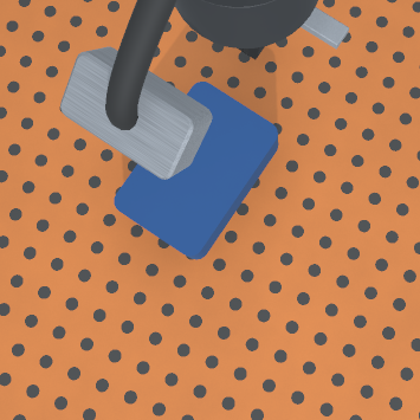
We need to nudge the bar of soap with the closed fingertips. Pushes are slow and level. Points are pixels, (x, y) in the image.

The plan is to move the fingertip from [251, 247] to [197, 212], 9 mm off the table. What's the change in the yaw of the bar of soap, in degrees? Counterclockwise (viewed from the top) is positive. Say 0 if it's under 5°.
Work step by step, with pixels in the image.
In the image, it goes mostly left.
The center of mass is at [199, 171].
The push's line passes below the center of mass.
Pushing left, below the center of mass, turns it clockwise.
Answer: -17
